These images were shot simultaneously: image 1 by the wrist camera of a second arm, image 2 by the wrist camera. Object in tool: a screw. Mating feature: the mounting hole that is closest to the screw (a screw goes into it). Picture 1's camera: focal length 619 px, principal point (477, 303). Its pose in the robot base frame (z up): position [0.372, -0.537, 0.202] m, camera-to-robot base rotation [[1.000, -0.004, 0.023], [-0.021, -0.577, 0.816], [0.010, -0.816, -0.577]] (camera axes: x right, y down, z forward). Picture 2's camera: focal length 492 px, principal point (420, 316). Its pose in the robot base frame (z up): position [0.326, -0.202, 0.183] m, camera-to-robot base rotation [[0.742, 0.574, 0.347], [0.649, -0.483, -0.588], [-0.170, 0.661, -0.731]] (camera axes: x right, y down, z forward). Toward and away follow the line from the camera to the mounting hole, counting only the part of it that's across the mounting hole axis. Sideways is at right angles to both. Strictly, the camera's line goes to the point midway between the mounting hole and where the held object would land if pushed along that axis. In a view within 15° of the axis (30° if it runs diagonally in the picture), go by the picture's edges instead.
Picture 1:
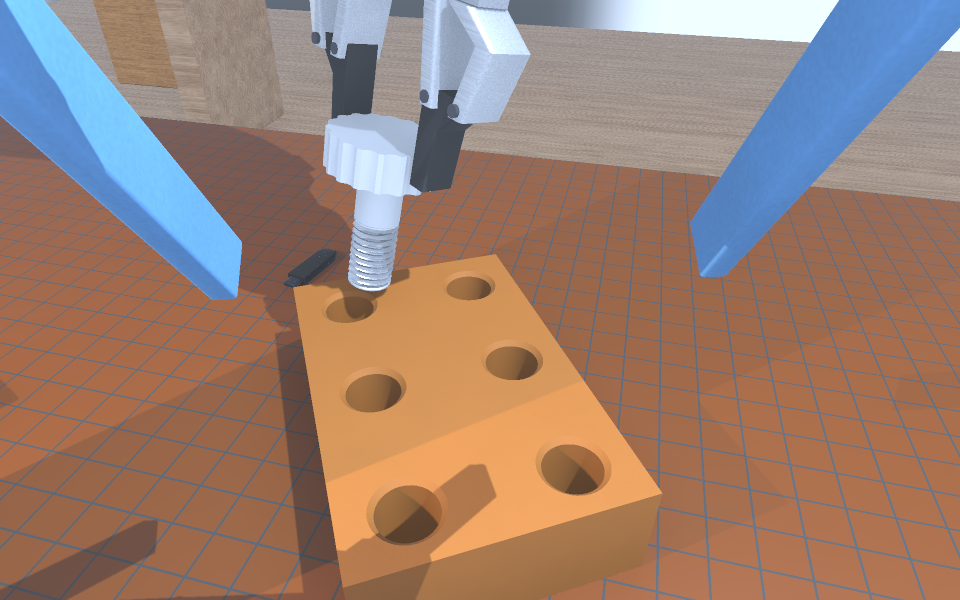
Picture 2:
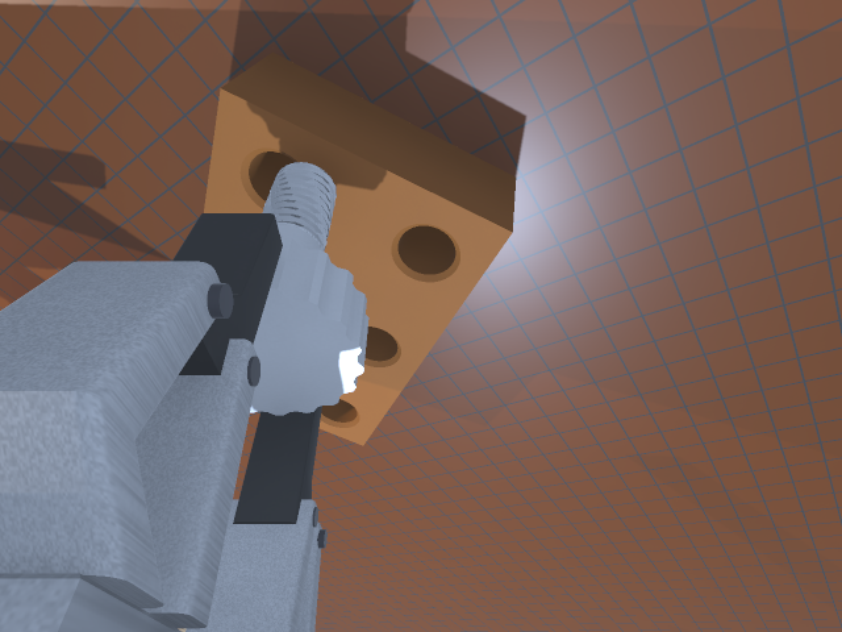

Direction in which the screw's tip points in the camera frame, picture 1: [-0.20, 0.83, 0.53]

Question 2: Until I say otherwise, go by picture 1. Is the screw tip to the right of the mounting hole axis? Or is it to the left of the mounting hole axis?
Right

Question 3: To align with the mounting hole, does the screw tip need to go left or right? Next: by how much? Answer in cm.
Left, 1.01 cm
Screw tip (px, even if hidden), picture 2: (305, 188)
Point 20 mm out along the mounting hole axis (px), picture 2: (251, 214)
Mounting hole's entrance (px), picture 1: (349, 306)
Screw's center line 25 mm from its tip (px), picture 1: (375, 231)
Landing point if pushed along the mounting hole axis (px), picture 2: (312, 179)
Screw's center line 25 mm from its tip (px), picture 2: (292, 237)

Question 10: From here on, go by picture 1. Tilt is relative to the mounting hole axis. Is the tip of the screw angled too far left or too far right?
Too far left

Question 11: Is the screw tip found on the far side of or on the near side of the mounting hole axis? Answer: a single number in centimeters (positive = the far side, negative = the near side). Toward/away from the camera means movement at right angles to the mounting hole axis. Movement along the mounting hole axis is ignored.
0.92

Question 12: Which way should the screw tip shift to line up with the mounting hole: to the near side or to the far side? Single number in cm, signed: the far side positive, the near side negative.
-0.92
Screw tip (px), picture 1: (369, 280)
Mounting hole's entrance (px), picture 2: (276, 184)
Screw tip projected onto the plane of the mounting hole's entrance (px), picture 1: (370, 292)
